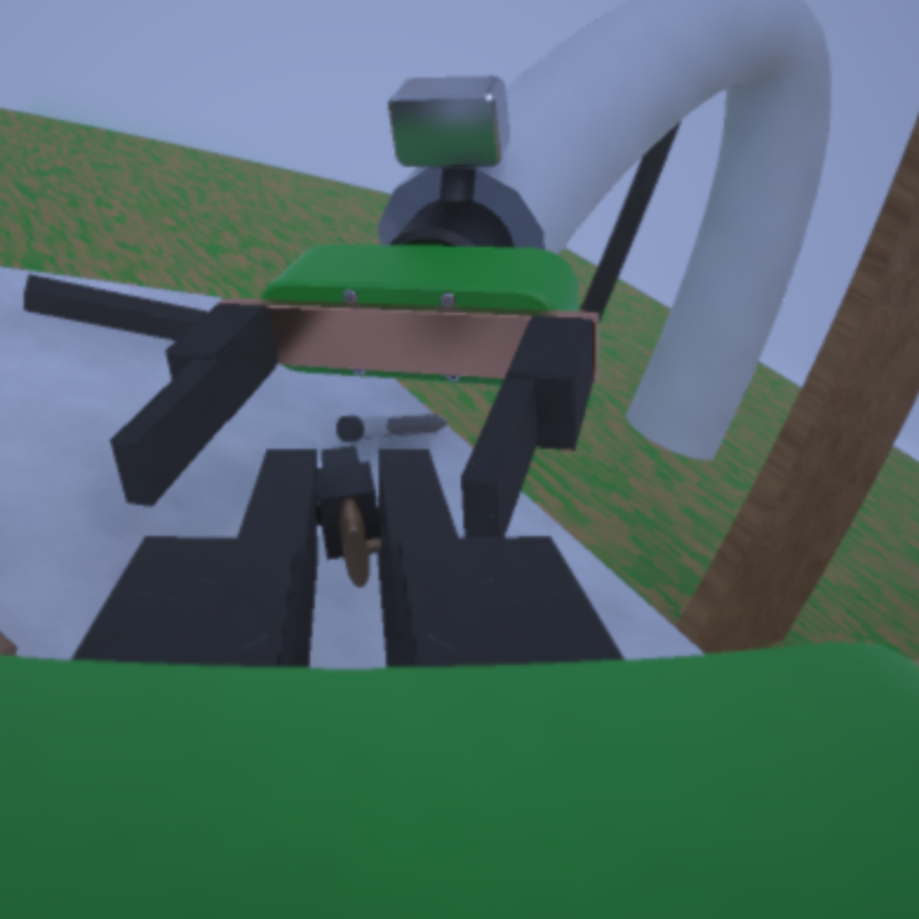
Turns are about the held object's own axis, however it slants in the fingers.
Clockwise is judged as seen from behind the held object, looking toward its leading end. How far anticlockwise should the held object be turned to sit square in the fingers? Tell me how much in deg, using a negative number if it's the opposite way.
-7

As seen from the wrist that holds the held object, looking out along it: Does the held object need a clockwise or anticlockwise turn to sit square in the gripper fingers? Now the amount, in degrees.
7° clockwise
